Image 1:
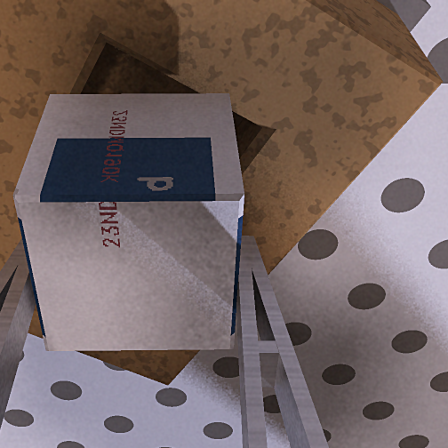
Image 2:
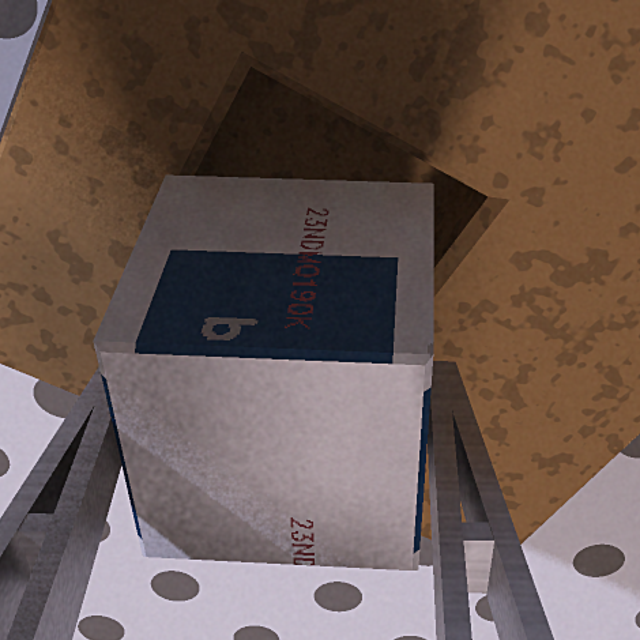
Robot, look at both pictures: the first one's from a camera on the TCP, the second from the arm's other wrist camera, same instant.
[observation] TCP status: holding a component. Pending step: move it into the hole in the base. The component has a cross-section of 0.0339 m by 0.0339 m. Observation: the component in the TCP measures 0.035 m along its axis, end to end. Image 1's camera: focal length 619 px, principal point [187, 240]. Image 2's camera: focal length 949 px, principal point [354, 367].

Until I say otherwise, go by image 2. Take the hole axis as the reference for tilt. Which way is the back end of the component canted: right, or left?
It's canted left.
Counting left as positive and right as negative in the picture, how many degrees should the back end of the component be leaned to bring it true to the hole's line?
-2.1°
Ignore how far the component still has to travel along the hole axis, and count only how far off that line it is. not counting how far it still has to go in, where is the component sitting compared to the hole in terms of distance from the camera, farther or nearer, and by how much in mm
farther, 2.2 mm
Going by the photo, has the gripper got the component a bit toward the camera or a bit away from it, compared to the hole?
A bit away from the camera, 2.2 mm.
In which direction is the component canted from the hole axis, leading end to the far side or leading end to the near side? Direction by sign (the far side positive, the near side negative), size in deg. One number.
-1.2
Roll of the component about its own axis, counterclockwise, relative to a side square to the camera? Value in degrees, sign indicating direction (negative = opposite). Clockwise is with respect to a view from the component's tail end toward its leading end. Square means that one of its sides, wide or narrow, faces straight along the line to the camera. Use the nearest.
10.2
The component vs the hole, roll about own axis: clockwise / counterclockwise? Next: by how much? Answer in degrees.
counterclockwise, 29.8 degrees
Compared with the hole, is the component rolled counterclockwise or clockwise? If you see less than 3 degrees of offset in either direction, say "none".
counterclockwise
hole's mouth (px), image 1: [145, 158]
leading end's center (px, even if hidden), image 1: [143, 168]
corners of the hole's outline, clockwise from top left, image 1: [105, 46], [263, 132], [177, 246], [36, 182]
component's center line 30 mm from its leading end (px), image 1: [136, 262]
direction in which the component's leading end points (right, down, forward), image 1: [-0.01, -0.62, 0.78]
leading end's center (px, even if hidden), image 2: [303, 285]
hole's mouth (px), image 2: [308, 243]
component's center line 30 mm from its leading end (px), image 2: [276, 438]
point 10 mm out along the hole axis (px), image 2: [304, 283]
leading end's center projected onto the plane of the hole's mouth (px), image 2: [307, 256]
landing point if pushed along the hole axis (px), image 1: [146, 149]
